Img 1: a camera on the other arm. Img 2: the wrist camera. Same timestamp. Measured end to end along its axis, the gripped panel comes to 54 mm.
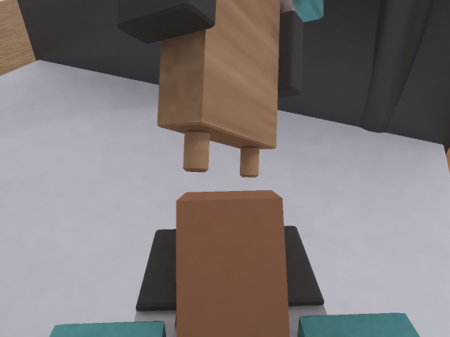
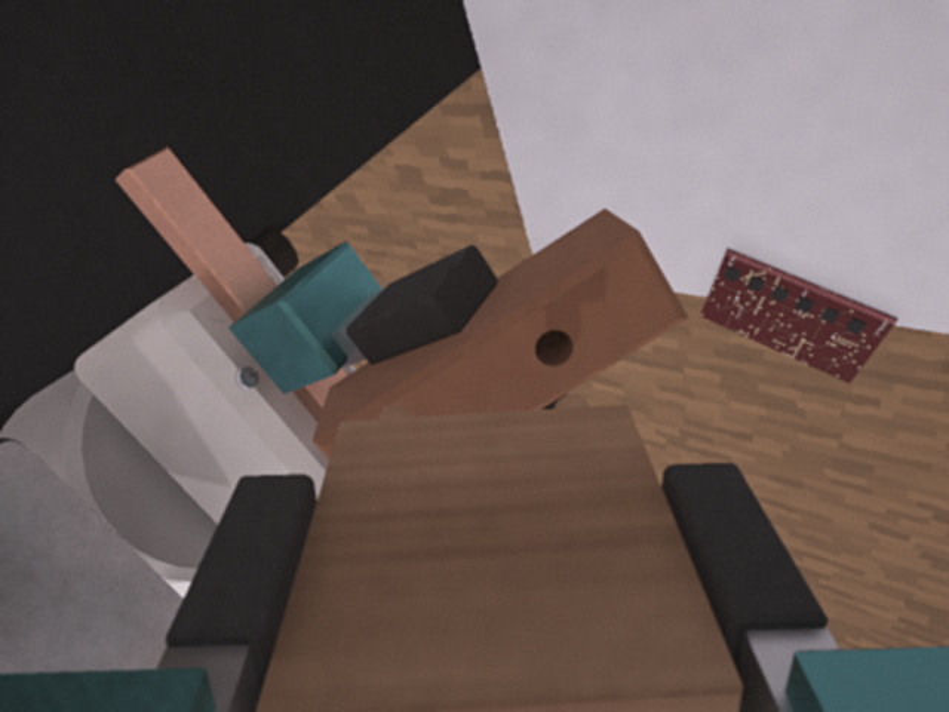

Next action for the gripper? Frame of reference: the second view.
Tilt the gripped panel's tail end 4° to the right and 5° nearer to the camera, pivoting on its tip. Turn it 29° anticlockwise, as seen from its tail end. Move the gripped panel 0.5 mm to the right and 0.6 mm nearer to the camera. Then guide it straight in.
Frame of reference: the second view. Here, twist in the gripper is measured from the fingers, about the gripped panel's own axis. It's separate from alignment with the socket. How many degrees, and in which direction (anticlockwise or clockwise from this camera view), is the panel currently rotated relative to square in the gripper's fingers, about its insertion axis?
2°, anticlockwise
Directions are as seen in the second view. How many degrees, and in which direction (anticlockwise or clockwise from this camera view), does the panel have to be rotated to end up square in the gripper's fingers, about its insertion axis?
2°, clockwise
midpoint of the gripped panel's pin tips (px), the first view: (226, 174)
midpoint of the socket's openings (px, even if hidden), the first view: (225, 200)
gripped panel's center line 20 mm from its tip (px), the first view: (229, 93)
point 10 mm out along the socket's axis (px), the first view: (224, 159)
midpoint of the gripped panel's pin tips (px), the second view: (483, 412)
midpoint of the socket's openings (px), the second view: (483, 392)
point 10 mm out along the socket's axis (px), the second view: (488, 419)
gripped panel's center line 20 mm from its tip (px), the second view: (488, 493)
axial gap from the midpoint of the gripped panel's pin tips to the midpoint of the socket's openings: 6.1 mm
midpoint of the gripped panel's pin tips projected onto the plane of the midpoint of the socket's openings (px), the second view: (481, 396)
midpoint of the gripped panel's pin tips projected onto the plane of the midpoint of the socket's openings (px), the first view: (226, 200)
